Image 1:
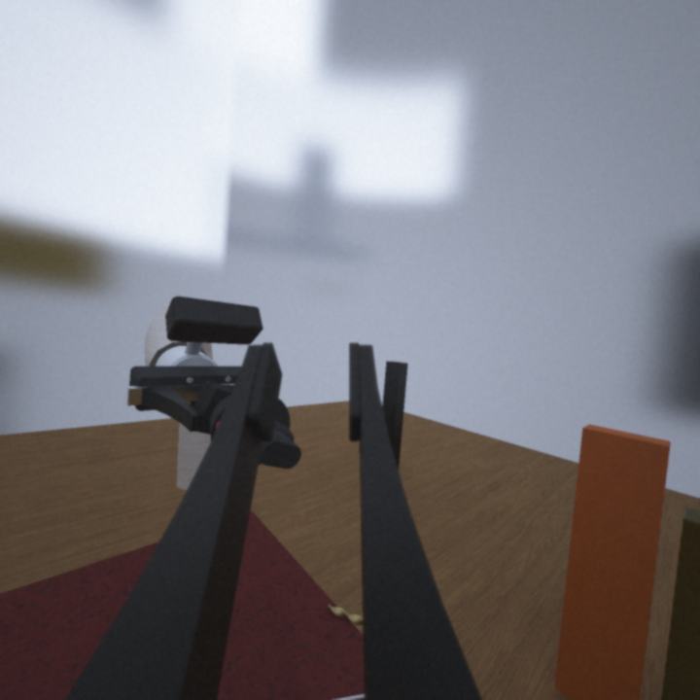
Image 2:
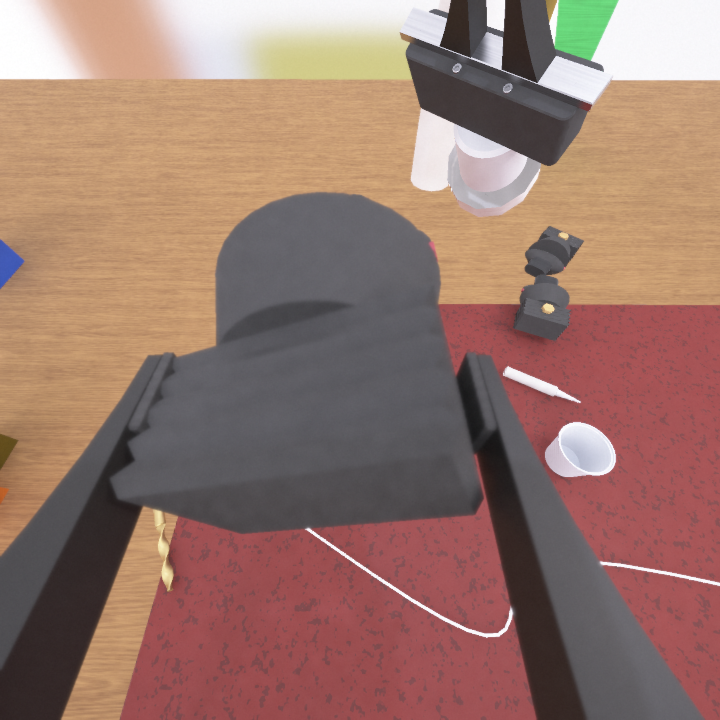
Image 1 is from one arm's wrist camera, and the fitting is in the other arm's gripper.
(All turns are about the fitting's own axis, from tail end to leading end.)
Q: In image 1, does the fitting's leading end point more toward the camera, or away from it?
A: Toward
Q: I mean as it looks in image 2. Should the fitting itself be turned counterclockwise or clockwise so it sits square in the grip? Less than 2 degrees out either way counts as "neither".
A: Clockwise
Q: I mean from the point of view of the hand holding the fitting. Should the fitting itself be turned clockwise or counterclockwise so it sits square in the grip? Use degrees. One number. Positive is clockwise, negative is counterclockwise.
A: 21
